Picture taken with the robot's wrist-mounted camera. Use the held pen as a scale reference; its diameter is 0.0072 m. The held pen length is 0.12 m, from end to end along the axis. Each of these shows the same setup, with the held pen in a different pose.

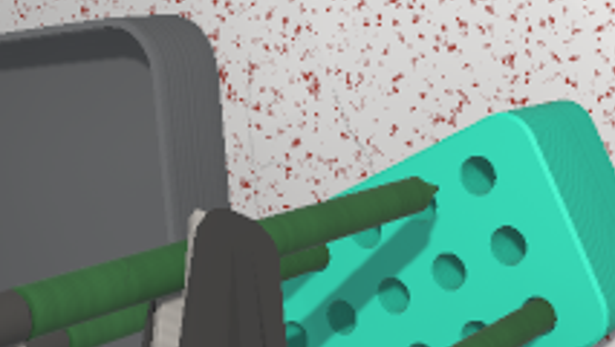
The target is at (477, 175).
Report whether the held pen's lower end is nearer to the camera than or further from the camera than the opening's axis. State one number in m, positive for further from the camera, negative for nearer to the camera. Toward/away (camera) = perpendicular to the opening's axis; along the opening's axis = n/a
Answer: 0.0000
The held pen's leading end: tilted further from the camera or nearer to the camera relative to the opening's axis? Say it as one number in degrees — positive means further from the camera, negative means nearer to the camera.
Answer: 0
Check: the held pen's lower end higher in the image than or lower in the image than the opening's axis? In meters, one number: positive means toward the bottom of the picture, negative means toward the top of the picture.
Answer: 0.0000

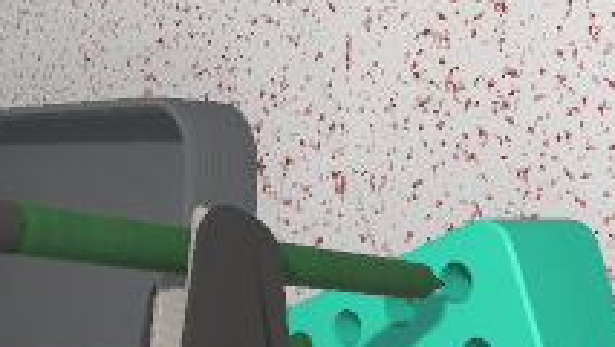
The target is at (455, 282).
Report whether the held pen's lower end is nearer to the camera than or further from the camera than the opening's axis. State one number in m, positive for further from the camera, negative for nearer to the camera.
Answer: -0.0014
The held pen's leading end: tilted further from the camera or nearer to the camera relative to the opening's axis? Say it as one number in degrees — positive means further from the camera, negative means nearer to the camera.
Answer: 8
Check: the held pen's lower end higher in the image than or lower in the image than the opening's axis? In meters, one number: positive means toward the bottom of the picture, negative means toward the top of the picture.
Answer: 0.0002

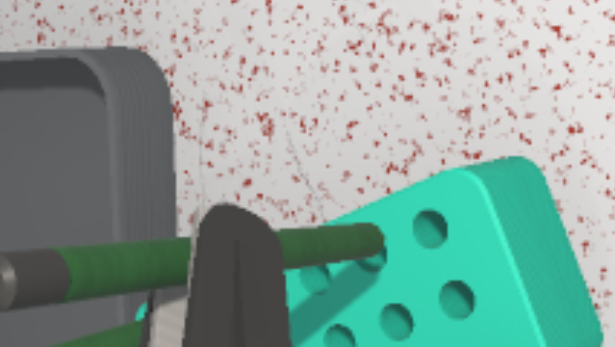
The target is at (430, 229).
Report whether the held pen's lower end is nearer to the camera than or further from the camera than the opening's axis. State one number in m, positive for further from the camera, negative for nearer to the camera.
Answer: 0.0035
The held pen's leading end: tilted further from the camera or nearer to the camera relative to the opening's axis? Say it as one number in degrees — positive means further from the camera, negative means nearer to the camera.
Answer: 8
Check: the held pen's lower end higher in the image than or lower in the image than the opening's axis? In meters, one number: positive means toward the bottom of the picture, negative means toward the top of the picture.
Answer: -0.0010

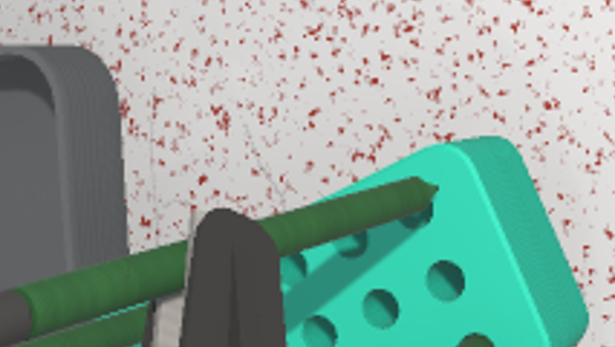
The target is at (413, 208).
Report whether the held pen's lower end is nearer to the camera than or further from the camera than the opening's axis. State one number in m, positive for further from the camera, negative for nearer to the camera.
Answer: -0.0083
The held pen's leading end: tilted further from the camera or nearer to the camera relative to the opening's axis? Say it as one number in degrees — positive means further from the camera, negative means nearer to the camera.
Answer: -9
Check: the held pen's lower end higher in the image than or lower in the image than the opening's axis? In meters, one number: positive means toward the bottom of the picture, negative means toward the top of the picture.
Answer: -0.0028
